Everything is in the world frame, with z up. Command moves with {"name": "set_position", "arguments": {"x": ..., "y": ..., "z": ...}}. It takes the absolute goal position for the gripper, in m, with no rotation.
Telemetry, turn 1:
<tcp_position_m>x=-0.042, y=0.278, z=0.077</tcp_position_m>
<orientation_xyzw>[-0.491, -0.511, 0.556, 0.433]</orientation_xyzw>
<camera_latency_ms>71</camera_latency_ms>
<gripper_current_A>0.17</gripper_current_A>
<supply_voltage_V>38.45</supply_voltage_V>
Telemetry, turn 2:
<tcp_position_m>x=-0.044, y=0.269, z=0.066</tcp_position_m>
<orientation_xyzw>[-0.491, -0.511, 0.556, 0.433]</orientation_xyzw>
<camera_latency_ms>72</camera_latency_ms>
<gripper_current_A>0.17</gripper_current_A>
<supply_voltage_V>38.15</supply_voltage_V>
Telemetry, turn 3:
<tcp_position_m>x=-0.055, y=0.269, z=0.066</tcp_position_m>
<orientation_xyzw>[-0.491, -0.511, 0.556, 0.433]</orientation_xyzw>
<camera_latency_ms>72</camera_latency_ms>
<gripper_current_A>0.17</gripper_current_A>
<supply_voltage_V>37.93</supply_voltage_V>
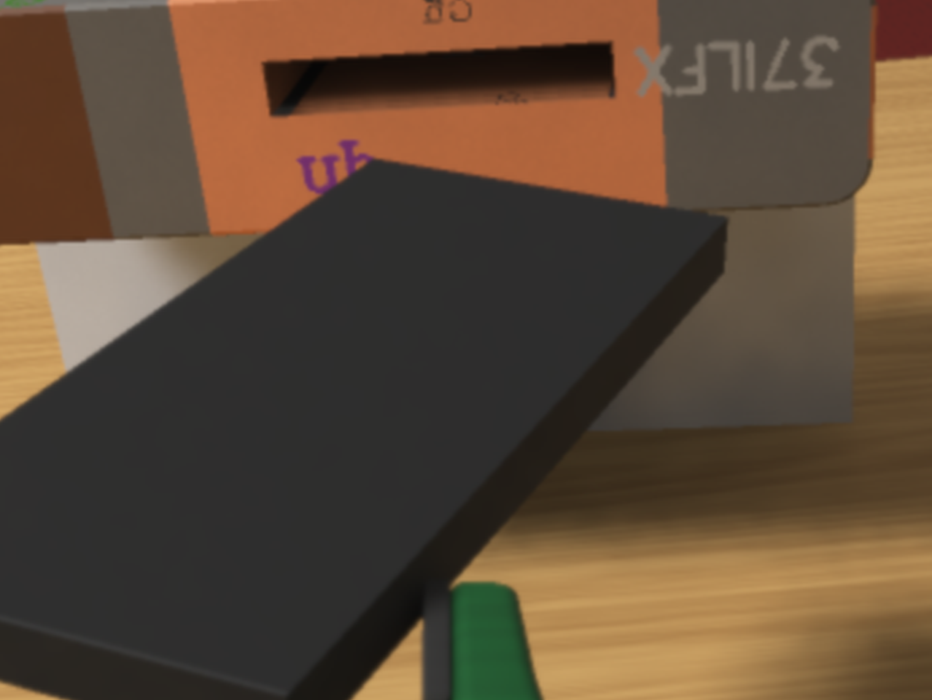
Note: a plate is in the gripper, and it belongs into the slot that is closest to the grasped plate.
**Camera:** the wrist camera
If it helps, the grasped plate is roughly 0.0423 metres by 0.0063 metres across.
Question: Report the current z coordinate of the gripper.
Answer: 0.066
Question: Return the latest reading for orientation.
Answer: [-0.491, -0.511, 0.556, 0.433]
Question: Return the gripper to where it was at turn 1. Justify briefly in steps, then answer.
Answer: Now at x=-0.055, y=0.269, z=0.066
Move by x=0.013, y=0.009, z=0.011
x: -0.055 + 0.013 = -0.042
y: 0.269 + 0.009 = 0.278
z: 0.066 + 0.011 = 0.077
Final answer: {"name": "set_position", "arguments": {"x": -0.042, "y": 0.278, "z": 0.077}}
